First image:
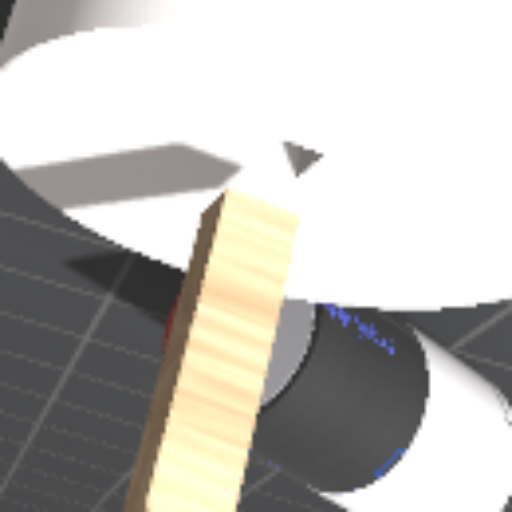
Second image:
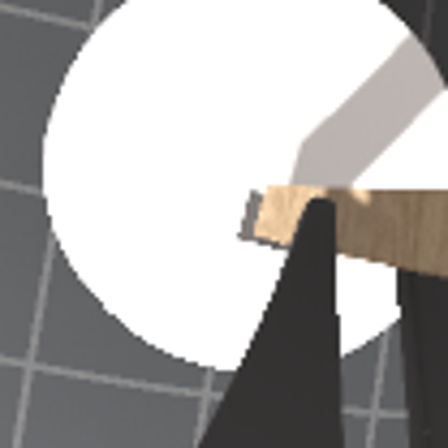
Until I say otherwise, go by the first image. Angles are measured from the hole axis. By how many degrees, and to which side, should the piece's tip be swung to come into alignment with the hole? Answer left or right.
2 degrees, left
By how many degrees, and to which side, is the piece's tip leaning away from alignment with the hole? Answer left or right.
2 degrees, right
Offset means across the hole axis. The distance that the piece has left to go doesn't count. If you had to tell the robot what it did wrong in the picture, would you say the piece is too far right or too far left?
I'd say it's too far left.
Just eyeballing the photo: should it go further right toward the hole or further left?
It should go further right.
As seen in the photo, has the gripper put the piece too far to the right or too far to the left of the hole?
It has put it too far to the left.
